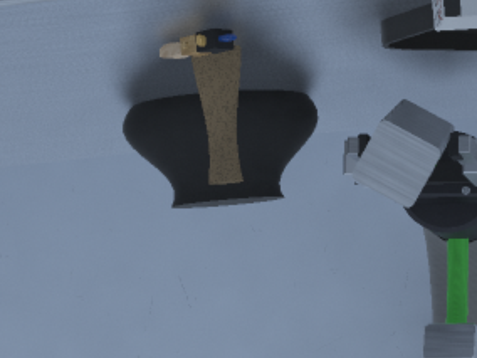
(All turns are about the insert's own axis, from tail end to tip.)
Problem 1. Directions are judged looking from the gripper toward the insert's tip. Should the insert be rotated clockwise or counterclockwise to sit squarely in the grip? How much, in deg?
30 deg clockwise
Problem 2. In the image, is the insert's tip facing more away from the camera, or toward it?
toward
